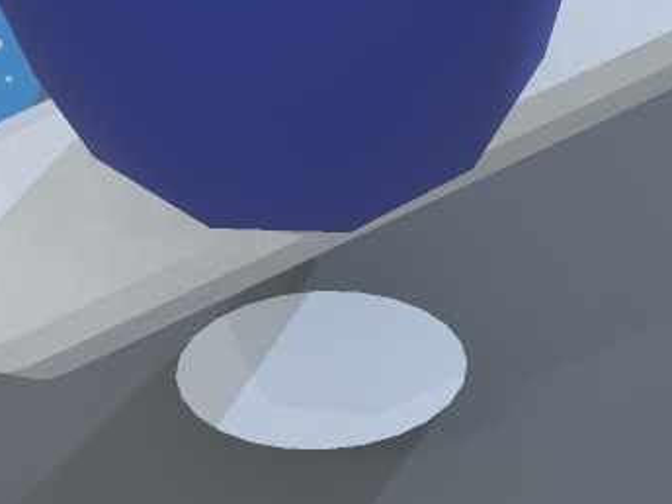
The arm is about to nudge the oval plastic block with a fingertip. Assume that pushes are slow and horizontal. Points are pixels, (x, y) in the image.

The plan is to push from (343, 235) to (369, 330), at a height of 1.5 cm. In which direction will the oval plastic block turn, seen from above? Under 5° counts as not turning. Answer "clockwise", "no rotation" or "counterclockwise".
clockwise
